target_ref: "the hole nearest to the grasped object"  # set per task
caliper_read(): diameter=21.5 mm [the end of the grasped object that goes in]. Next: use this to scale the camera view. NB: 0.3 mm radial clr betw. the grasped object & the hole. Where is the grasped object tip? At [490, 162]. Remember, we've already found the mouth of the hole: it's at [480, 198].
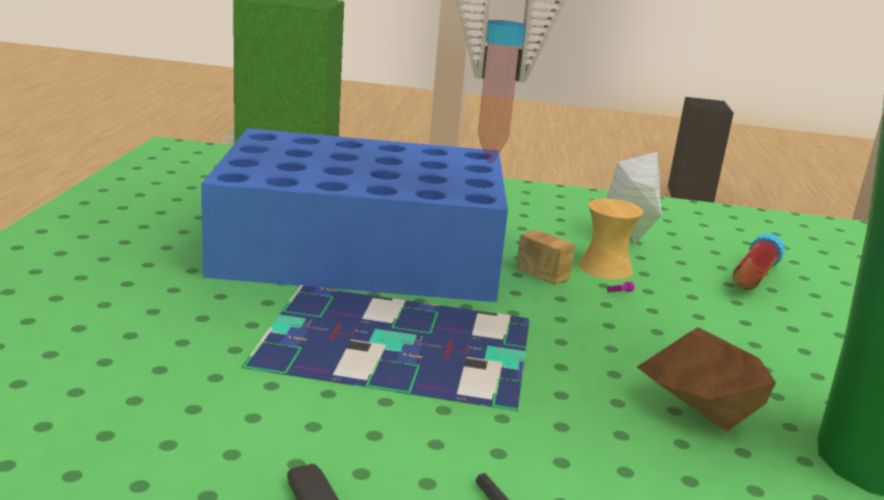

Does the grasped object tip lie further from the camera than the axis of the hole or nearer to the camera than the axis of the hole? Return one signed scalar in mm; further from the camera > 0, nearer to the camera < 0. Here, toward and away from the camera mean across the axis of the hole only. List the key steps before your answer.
Lower end at [490, 162], hole at [480, 198]
Gap along the axis ≈ 27.4 mm
Pushed straight in, it lands at [486, 199]
Its miss has a component of 0.7 px nearer to the camera
Scale that way ≈ 0.47 px/mm
Offset = 0.7 / 0.47 = 1.5 mm
Final answer: -1.5
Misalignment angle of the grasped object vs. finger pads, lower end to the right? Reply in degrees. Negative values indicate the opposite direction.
0
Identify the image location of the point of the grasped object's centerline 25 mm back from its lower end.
[494, 126]
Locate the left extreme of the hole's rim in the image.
[464, 196]
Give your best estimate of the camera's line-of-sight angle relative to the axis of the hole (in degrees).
71
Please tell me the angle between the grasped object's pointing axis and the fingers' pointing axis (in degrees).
6
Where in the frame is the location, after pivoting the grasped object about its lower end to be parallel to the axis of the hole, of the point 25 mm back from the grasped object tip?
[494, 126]
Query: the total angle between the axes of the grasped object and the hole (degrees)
0
